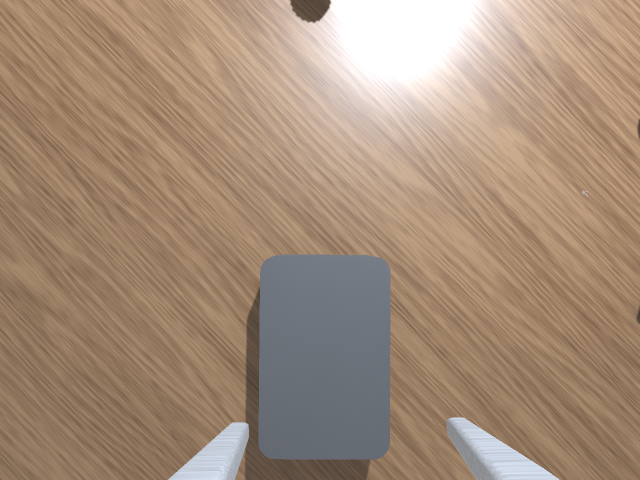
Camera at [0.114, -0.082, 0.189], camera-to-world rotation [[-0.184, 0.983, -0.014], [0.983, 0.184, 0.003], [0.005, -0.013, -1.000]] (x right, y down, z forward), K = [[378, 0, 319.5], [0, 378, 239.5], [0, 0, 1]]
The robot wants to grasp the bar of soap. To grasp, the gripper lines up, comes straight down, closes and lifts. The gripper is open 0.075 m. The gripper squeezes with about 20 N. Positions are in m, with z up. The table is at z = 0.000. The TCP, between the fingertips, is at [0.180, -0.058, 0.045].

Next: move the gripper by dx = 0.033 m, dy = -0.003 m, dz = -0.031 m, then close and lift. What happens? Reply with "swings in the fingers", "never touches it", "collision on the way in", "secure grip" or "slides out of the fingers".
never touches it

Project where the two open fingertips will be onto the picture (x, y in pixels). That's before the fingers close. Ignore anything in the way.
[240, 467] and [403, 463]
